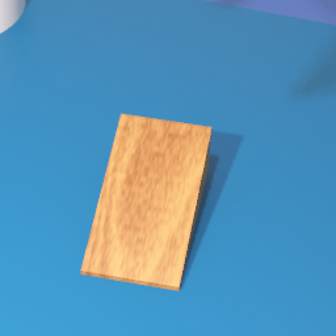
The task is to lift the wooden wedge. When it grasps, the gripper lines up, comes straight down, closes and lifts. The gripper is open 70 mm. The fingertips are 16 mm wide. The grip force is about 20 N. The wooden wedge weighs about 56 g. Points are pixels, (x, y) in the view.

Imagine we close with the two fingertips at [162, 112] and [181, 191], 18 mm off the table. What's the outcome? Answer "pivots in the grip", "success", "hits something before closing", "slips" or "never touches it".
hits something before closing
